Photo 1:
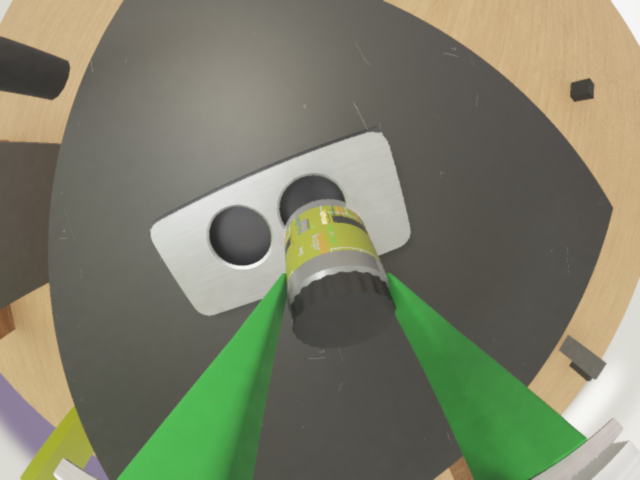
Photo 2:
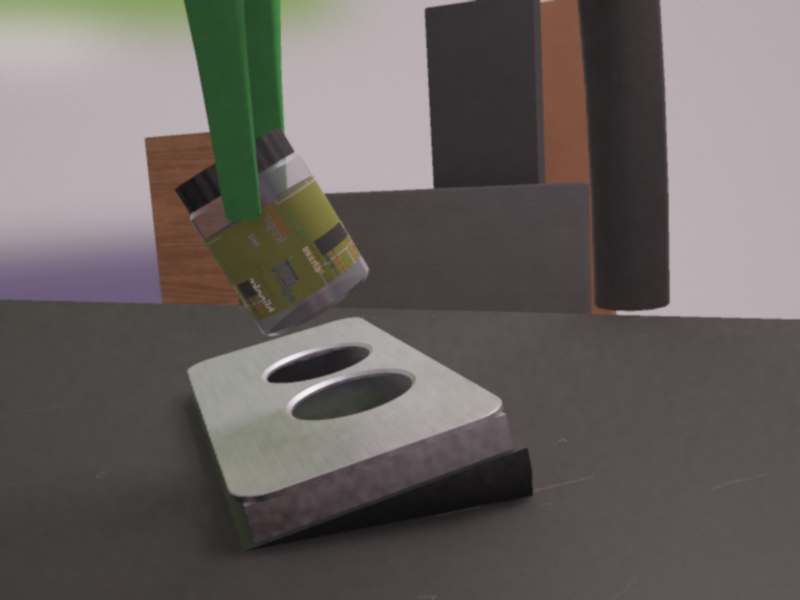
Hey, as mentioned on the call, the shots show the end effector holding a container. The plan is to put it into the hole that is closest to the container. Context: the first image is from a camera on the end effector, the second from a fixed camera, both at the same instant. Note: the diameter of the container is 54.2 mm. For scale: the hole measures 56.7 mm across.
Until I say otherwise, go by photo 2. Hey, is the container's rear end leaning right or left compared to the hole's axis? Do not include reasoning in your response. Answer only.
Left

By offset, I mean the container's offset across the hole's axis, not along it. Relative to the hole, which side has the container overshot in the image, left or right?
Left

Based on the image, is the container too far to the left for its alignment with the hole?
Yes

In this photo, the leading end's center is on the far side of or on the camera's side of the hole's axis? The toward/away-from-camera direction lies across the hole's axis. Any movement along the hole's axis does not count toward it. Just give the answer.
Camera's side

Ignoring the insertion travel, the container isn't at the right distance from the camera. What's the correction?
Move it farther from the camera.
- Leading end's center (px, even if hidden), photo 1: [324, 232]
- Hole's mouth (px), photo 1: [313, 209]
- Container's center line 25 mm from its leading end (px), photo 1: [329, 257]
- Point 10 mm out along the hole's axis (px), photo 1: [314, 212]
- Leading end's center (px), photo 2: [317, 304]
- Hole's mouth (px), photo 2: [350, 392]
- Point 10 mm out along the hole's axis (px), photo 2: [345, 372]
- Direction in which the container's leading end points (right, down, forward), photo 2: [0.50, 0.84, 0.21]
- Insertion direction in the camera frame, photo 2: [0.23, 0.95, 0.22]
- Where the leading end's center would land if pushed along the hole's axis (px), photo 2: [342, 397]
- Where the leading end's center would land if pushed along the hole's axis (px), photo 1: [317, 213]
